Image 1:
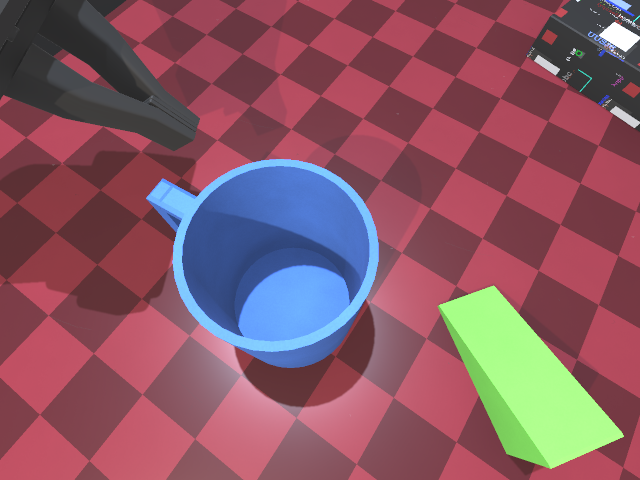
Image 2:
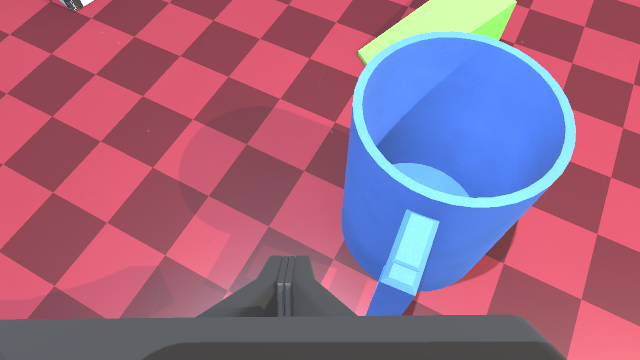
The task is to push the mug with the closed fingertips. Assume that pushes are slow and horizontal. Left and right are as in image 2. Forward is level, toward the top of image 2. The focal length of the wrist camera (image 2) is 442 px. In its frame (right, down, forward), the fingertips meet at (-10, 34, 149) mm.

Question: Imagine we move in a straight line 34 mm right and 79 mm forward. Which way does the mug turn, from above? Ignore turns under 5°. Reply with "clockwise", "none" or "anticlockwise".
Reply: clockwise
